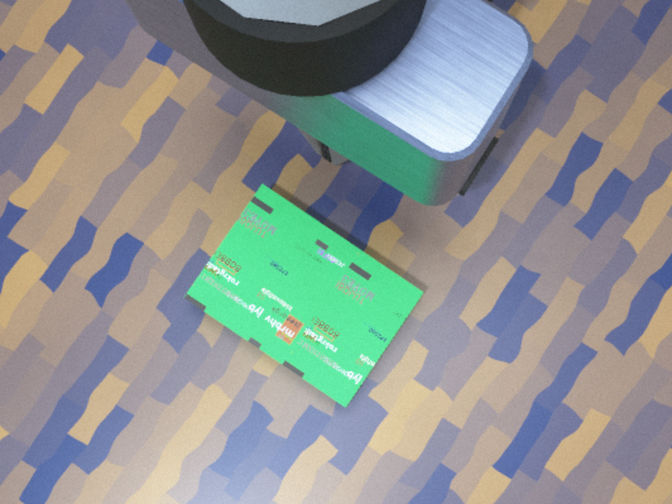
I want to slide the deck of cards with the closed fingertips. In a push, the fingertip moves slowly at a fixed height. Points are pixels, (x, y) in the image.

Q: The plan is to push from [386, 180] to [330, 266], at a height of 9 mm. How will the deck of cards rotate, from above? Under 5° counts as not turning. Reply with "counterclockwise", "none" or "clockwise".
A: none
